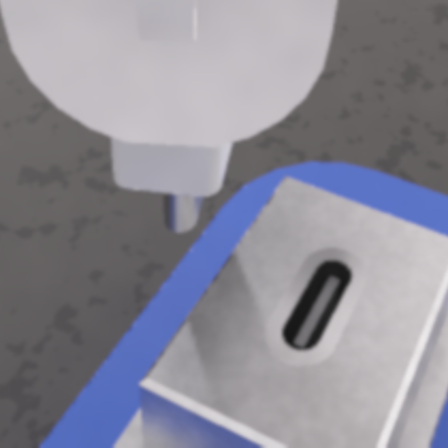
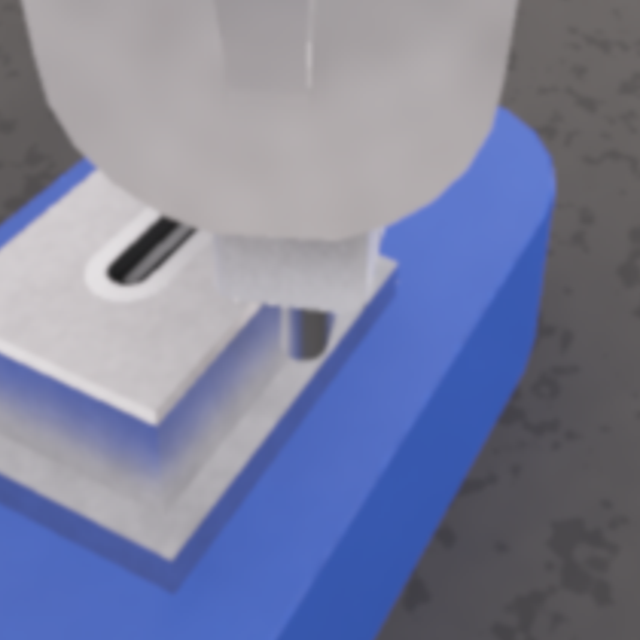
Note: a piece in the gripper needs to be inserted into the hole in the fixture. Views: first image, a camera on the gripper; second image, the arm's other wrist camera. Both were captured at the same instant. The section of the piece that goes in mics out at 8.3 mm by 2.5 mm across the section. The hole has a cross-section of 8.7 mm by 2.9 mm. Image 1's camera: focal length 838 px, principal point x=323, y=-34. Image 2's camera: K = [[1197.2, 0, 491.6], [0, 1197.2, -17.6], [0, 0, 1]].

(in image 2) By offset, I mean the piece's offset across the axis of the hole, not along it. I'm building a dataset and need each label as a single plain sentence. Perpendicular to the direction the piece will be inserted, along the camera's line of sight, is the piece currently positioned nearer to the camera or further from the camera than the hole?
It is positioned nearer to the camera.

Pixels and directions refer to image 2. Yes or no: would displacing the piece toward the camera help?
No

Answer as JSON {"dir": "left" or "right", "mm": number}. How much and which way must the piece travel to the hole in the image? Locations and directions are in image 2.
{"dir": "left", "mm": 8.9}

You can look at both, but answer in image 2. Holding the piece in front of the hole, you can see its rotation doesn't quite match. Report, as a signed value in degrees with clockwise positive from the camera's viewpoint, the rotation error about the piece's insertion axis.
-20 degrees
